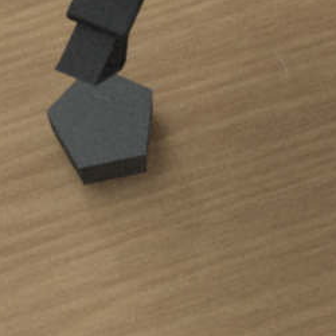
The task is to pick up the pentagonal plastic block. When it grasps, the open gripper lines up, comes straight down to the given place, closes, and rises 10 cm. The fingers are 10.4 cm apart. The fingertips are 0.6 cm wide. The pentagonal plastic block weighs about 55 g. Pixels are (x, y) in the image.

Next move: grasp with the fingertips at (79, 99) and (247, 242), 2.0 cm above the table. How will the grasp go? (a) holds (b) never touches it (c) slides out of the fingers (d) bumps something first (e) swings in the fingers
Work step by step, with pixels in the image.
Way in: a finger hits the pentagonal plastic block at (72, 93).
Answer: d
